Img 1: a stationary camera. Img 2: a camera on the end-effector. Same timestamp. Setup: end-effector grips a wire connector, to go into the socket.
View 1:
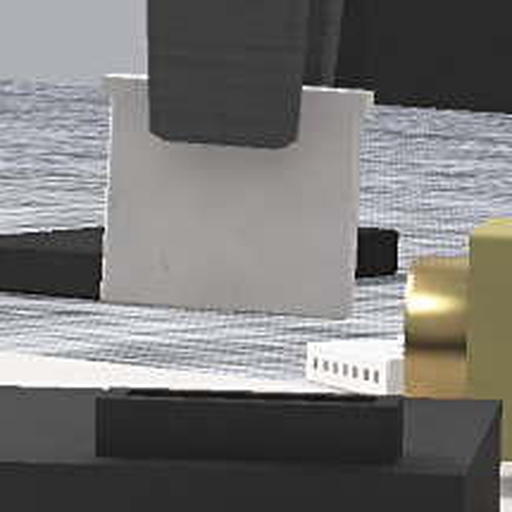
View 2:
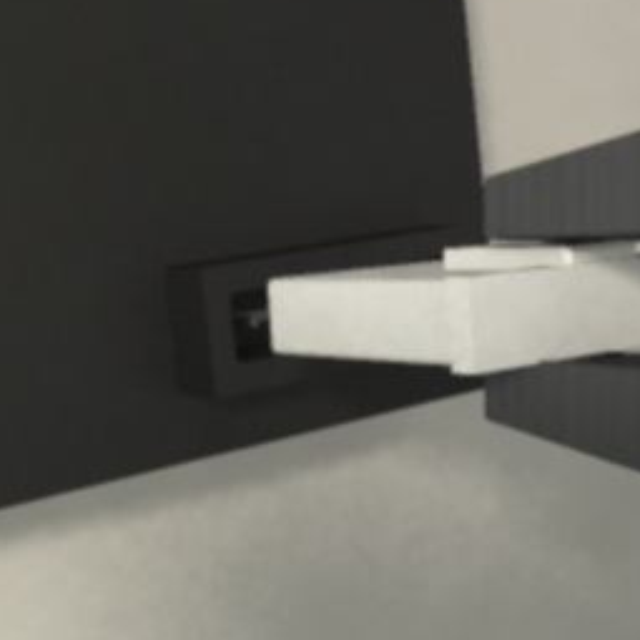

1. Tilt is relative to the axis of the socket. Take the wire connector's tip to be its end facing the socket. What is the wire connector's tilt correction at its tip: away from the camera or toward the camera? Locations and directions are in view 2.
The tip needs 2° away from the camera.
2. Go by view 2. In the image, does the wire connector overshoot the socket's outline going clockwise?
Yes.
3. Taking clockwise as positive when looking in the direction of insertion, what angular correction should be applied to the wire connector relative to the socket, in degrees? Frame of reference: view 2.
-3°
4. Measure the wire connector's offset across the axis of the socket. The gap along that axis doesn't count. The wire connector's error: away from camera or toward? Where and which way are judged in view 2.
Toward the camera.
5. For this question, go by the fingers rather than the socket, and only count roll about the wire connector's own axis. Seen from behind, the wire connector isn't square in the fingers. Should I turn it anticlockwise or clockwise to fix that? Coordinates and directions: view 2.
clockwise
